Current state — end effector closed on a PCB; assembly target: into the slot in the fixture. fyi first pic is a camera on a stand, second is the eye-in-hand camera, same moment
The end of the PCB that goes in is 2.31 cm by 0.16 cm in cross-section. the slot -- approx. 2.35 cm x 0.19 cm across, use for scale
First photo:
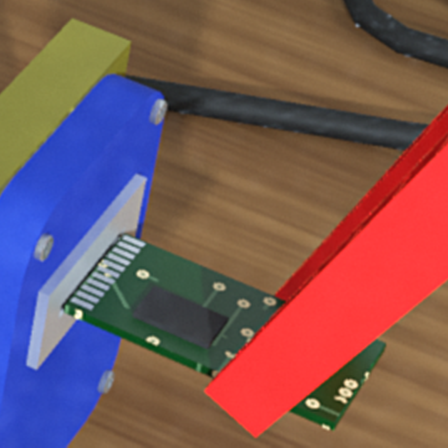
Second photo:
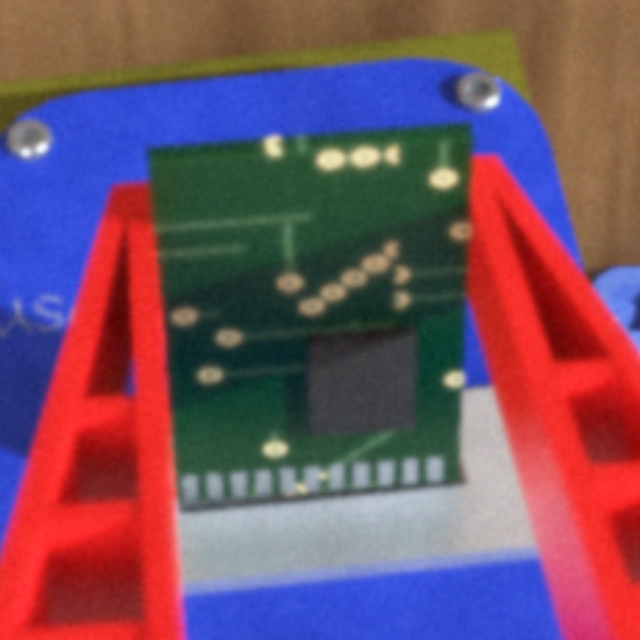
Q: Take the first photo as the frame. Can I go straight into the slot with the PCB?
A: No. Roll the PCB 2° counterclockwise, as seen from its tail end. Then guide it straight in.
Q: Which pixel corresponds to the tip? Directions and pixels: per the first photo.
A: (94, 271)
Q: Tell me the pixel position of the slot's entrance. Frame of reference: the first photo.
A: (92, 271)
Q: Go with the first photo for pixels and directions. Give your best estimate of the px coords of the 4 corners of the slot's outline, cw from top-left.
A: (123, 229), (122, 238), (60, 315), (61, 306)
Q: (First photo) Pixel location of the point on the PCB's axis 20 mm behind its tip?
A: (209, 321)
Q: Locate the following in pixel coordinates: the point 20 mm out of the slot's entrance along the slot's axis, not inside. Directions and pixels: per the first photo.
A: (207, 321)
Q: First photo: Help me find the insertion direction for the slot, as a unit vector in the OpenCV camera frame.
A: [-0.84, -0.32, 0.43]
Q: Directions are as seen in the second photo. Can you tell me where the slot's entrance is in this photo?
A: (318, 485)
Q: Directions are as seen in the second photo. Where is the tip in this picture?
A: (317, 484)
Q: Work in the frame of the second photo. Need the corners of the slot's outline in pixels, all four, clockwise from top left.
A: (175, 489), (457, 459), (461, 480), (177, 510)
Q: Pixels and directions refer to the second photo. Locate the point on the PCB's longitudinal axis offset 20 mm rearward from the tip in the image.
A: (313, 345)
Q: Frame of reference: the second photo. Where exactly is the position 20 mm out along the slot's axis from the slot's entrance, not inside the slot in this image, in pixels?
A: (315, 345)
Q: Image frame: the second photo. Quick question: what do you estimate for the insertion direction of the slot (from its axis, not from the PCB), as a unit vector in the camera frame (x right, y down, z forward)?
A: [0.07, 0.74, 0.67]
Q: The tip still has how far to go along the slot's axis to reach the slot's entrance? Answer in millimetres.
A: 0.2 mm
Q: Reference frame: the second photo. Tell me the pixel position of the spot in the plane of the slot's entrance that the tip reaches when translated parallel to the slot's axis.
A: (317, 485)
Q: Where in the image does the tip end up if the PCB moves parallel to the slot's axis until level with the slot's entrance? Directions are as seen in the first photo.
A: (92, 271)
